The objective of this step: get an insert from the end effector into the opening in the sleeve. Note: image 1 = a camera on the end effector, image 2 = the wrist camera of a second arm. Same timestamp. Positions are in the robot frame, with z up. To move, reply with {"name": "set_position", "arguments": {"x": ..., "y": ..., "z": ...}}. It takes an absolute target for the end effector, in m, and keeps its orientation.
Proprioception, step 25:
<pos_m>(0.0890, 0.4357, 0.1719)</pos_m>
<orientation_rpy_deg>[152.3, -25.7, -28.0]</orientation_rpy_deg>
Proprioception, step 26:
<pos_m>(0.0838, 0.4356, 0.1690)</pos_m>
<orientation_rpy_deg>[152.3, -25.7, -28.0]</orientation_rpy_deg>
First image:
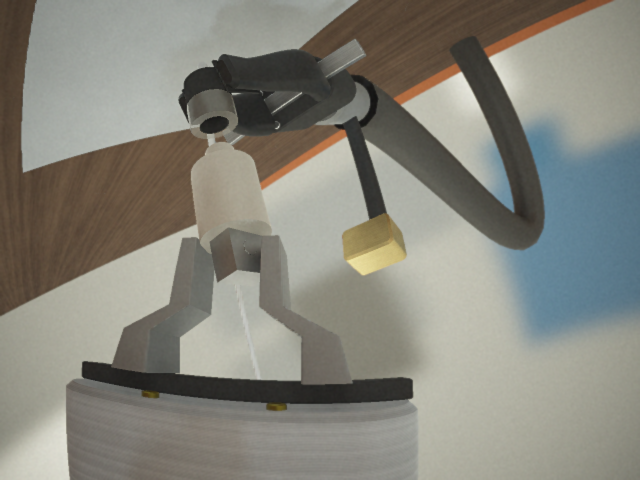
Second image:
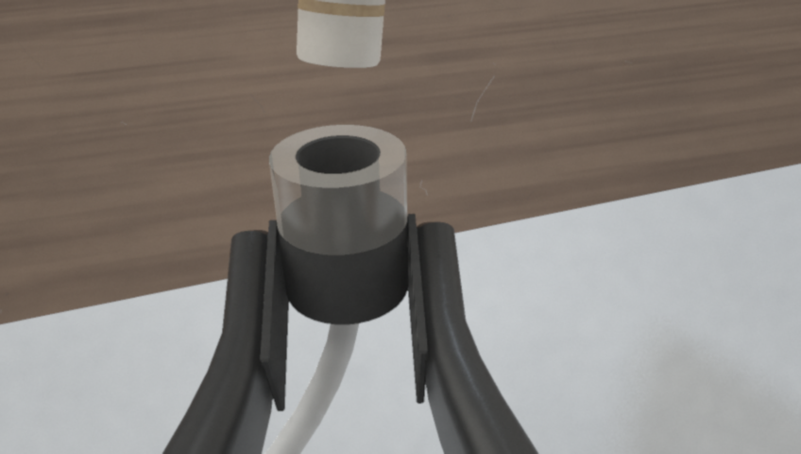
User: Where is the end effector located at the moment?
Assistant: (0.0838, 0.4356, 0.1690)
